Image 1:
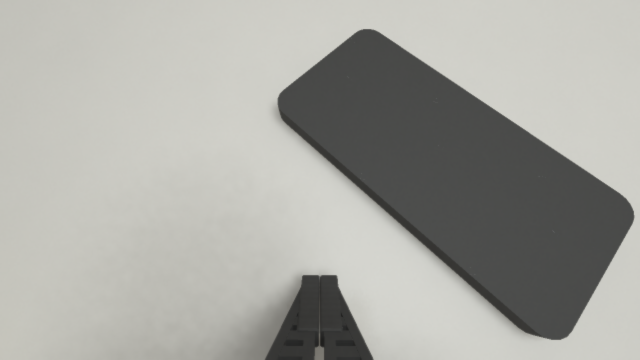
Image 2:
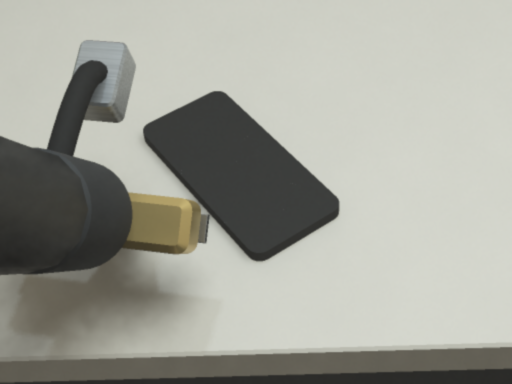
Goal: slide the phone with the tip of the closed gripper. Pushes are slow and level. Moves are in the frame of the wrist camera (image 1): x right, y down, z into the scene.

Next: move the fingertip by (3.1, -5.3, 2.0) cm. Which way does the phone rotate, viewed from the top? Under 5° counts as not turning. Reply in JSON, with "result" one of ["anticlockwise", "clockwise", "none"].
{"result": "clockwise"}

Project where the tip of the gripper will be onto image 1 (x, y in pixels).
(384, 156)

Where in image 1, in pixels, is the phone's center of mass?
(436, 154)

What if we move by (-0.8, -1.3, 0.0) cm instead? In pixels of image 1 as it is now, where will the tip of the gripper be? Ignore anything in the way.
(300, 250)
